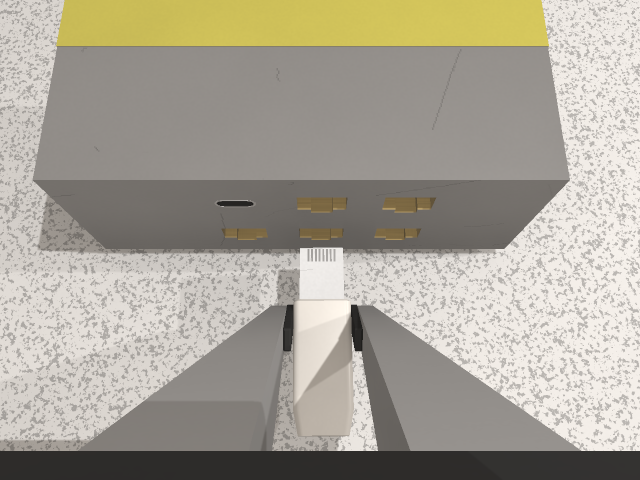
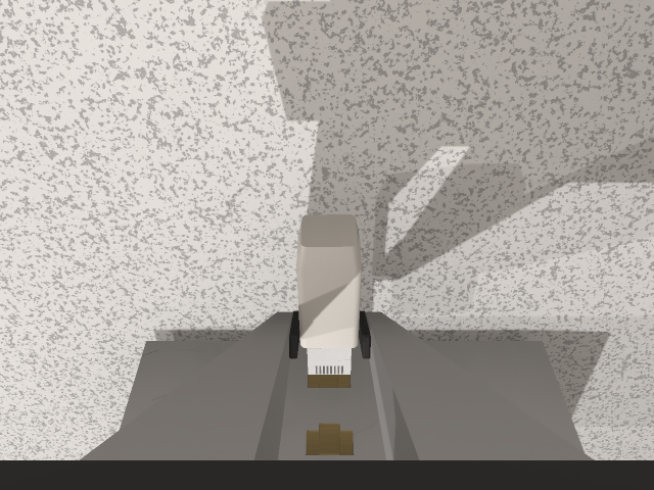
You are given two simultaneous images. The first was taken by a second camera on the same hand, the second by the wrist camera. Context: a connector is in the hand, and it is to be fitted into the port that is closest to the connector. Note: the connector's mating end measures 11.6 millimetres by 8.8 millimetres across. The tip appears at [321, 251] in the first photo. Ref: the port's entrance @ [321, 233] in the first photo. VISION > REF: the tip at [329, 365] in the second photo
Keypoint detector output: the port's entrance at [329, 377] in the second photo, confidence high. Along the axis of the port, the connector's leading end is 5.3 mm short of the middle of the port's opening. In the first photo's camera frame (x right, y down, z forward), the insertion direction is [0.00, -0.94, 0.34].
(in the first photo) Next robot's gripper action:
It's lined up and straight, so slide it straight in.
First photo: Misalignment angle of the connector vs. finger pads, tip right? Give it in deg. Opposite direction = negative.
0
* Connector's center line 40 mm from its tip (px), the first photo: [323, 402]
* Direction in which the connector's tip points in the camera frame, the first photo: [-0.01, -0.94, 0.34]
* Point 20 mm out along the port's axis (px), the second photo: [329, 330]
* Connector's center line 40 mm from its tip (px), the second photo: [328, 257]
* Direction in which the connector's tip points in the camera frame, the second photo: [0.01, 0.77, 0.64]
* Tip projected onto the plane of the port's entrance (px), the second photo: [329, 377]
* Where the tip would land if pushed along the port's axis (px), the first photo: [321, 233]
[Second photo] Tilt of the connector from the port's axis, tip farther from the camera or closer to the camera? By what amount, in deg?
0°
